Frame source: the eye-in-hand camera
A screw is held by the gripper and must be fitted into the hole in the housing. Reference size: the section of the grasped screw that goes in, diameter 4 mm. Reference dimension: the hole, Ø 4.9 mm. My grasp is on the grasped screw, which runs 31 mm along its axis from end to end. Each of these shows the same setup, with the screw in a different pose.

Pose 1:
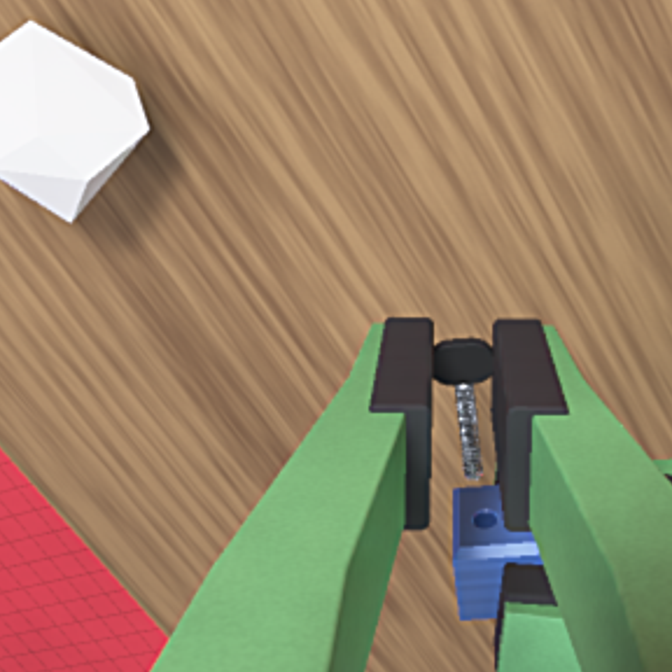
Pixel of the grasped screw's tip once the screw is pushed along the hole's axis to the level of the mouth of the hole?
(478, 516)
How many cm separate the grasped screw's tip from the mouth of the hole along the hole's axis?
1.1 cm

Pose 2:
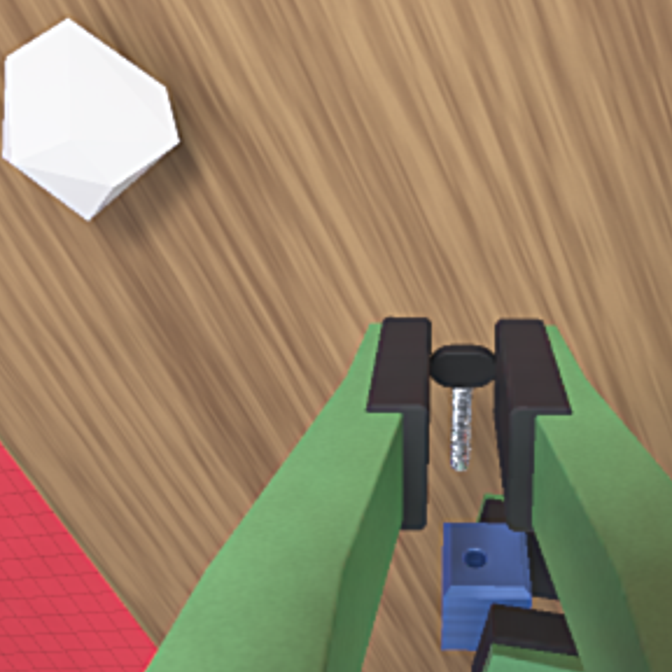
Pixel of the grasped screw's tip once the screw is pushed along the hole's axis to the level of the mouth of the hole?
(455, 559)
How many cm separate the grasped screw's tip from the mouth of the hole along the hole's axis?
2.6 cm

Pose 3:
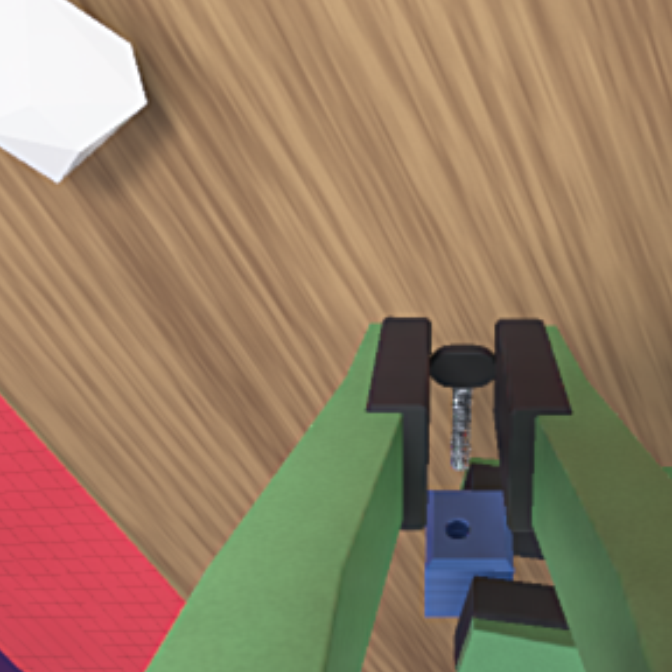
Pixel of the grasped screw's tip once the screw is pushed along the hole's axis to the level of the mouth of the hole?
(457, 528)
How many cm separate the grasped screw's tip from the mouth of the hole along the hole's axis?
2.0 cm

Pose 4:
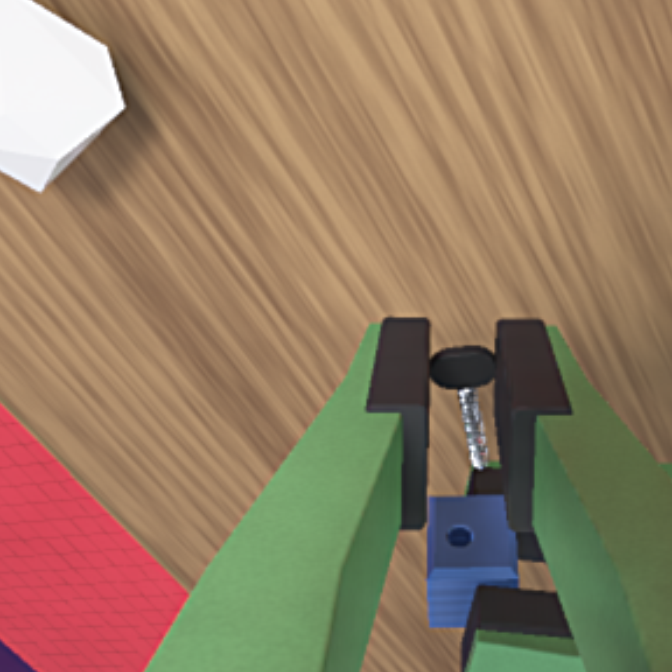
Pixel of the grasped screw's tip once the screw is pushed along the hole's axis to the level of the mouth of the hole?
(480, 508)
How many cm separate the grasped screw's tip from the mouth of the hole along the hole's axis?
1.5 cm

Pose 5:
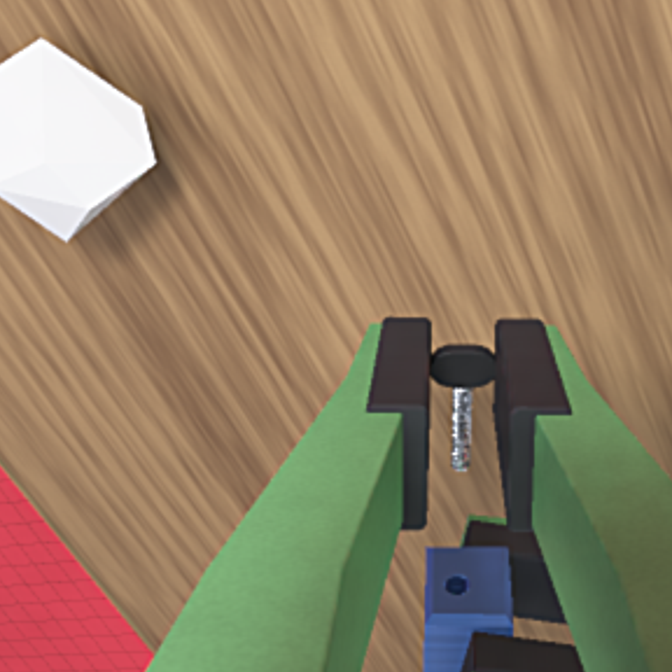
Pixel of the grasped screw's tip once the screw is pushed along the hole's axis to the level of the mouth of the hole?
(457, 571)
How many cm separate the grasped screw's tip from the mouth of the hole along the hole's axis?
3.0 cm

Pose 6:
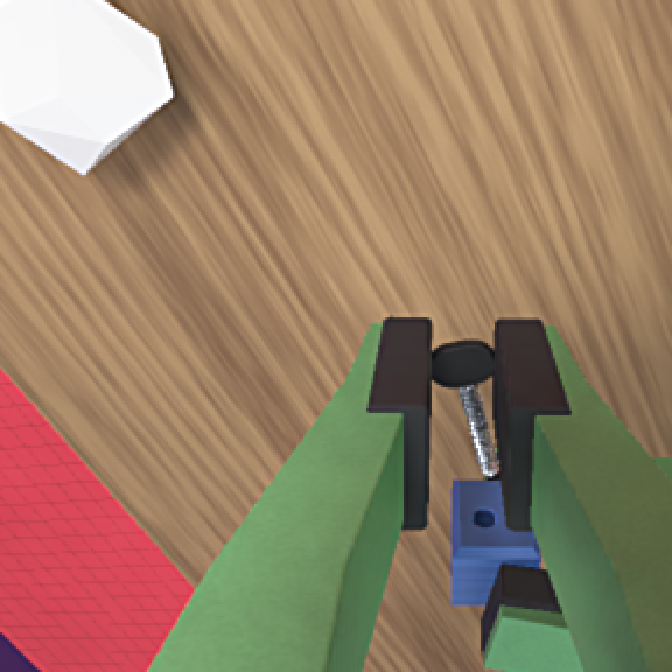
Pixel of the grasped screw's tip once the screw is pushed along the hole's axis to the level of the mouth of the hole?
(486, 535)
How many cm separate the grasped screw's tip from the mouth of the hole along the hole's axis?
2.0 cm
